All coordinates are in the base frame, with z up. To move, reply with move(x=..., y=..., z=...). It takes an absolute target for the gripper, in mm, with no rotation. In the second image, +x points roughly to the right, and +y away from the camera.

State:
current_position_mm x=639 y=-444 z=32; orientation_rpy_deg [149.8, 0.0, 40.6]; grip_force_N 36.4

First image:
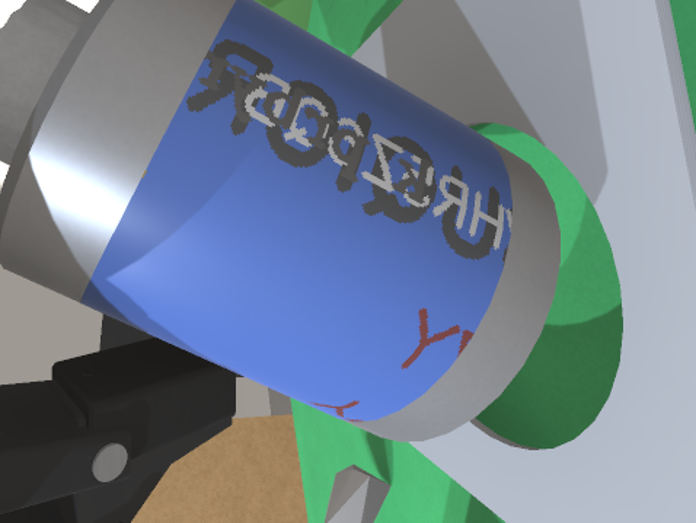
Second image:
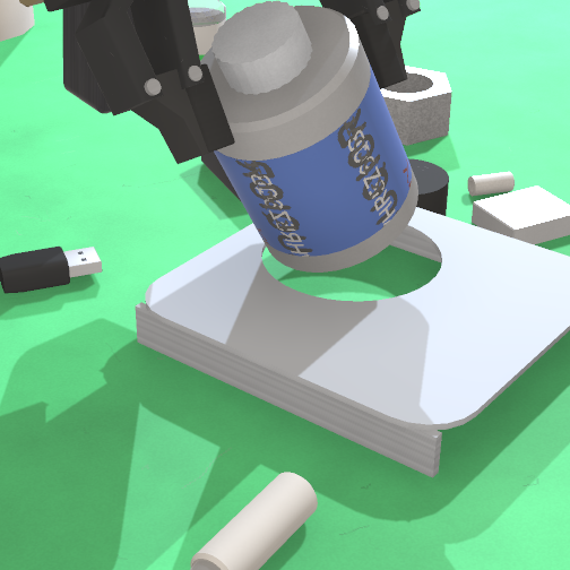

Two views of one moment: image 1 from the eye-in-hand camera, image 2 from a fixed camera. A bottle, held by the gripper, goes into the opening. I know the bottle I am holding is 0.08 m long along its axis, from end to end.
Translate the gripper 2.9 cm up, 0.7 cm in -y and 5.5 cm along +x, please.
move(x=694, y=-451, z=61)
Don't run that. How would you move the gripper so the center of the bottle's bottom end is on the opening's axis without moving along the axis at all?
move(x=643, y=-448, z=32)
